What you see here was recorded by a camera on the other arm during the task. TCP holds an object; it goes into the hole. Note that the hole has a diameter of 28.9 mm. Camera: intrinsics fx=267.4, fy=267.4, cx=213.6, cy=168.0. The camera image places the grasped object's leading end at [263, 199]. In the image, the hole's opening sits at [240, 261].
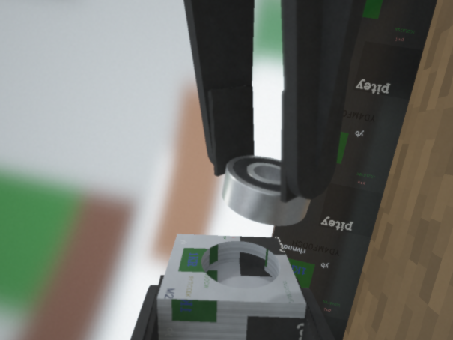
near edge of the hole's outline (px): [237, 288]
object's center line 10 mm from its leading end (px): [270, 172]
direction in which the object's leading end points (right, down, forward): [-0.14, 0.90, 0.42]
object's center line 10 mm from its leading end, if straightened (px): [265, 170]
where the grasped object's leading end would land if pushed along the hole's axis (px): [258, 266]
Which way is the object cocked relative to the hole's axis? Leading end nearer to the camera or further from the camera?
further
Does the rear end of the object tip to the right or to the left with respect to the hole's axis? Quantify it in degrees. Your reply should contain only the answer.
right, 8°
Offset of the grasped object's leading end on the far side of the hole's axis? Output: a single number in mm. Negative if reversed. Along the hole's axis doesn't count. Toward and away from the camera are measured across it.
-1.5
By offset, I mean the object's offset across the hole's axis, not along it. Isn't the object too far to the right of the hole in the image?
Yes
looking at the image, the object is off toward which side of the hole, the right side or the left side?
the right side
